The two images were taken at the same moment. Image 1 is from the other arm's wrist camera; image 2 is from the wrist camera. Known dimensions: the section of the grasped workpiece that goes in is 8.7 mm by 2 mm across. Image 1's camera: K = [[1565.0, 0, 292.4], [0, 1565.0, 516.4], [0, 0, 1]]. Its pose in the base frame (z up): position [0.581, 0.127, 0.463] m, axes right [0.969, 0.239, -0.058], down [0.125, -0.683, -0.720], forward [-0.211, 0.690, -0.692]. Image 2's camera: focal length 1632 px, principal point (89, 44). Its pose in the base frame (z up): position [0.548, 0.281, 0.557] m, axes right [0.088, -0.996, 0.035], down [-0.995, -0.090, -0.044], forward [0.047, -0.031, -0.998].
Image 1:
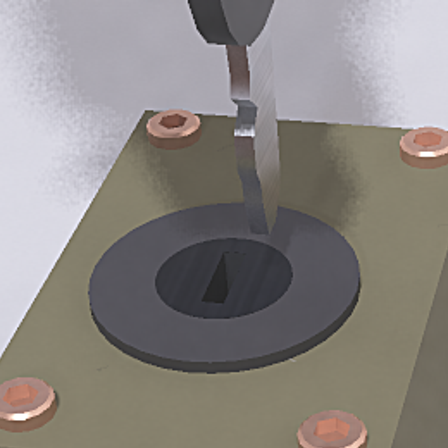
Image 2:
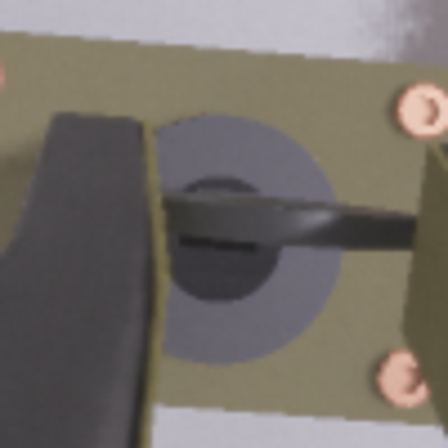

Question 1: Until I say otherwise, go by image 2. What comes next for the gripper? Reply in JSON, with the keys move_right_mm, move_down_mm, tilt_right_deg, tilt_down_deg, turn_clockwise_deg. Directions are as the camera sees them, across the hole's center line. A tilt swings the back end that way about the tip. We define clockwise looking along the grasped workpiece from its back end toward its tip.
{"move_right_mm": -0.7, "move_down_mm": 4.9, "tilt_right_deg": 1, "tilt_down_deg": 0, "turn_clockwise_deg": 0}
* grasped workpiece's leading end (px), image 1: (263, 227)
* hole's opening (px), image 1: (223, 277)
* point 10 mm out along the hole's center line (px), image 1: (215, 196)
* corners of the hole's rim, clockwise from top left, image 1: (224, 251), (245, 253), (223, 304), (201, 301)
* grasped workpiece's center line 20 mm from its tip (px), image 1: (248, 45)
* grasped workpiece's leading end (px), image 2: (232, 200)
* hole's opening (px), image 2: (219, 239)
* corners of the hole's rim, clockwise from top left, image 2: (180, 225), (259, 231), (257, 253), (179, 247)
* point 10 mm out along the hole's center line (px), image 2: (229, 246)
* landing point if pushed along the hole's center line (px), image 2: (224, 197)
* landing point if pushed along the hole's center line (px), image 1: (268, 283)
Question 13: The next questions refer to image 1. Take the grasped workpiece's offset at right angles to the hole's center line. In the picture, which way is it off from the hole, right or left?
right
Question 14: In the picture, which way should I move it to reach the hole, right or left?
left
